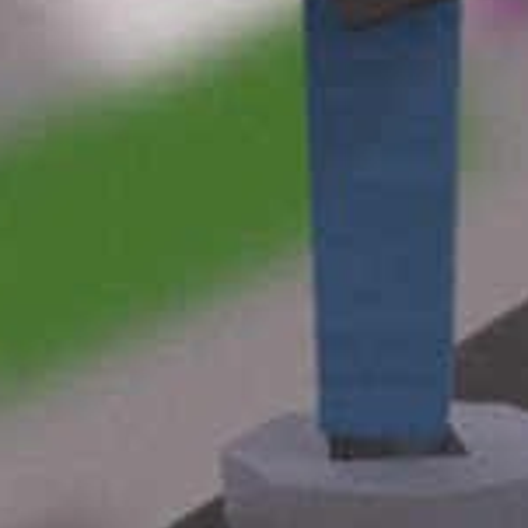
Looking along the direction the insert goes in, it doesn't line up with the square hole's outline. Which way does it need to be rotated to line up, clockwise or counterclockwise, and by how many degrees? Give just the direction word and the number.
counterclockwise 12
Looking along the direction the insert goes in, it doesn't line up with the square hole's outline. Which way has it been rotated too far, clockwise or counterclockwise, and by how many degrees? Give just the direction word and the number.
clockwise 12
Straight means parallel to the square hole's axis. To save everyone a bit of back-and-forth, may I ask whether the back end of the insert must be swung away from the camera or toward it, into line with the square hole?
Away
